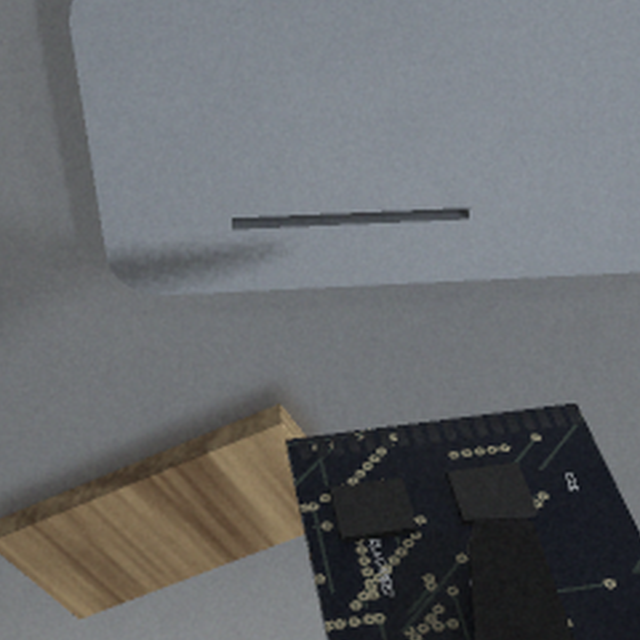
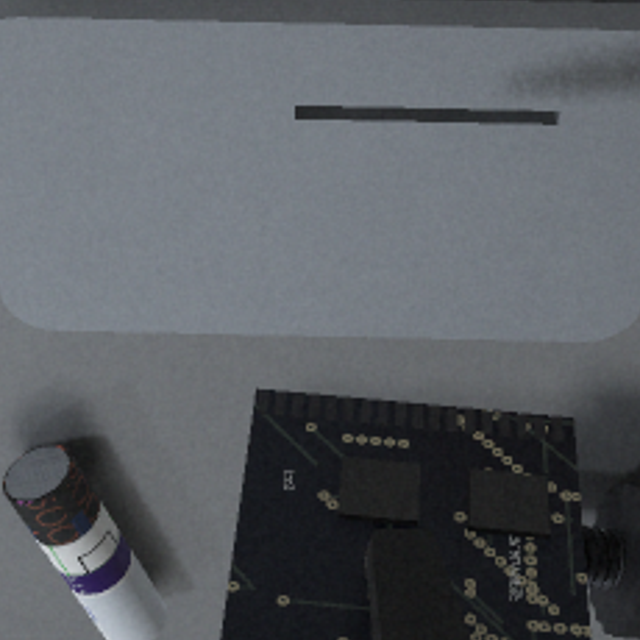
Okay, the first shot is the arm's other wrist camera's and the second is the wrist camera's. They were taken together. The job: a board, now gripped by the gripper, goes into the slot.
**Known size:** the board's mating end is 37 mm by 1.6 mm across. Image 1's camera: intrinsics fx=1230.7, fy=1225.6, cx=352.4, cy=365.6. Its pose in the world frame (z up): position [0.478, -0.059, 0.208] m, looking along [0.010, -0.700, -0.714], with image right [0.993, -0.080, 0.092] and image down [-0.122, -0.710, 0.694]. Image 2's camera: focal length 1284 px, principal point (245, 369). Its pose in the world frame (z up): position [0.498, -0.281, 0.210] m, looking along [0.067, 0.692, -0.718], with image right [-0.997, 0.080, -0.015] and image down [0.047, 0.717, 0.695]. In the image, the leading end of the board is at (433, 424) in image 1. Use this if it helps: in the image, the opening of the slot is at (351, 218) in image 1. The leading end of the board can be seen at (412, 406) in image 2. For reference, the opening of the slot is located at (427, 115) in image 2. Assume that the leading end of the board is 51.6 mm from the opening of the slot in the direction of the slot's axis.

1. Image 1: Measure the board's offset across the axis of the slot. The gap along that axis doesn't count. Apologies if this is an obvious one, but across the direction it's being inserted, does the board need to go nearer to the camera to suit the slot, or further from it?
further
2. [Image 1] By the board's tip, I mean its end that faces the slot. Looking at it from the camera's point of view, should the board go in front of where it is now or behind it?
behind
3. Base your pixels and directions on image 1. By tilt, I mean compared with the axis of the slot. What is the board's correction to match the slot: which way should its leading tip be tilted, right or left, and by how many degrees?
Right, 6 degrees
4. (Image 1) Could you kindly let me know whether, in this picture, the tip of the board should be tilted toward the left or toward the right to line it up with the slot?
The tip should be tilted toward the right.
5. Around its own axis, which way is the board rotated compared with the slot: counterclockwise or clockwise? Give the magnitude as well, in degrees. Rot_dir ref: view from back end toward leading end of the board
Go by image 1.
0°
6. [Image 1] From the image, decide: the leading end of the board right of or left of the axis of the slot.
Right
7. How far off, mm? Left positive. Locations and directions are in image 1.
-6 mm
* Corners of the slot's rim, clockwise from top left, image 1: (231, 218), (470, 207), (469, 219), (232, 229)
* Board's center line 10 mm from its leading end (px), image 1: (452, 481)
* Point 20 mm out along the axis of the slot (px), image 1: (364, 301)
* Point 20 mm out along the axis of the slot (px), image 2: (440, 199)
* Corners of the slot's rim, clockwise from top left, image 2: (295, 105), (560, 111), (557, 124), (294, 119)
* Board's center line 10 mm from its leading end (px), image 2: (410, 473)
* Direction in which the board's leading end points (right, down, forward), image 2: [0.11, -0.73, 0.67]
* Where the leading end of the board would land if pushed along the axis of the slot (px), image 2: (385, 153)
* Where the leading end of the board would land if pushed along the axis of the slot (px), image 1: (386, 182)
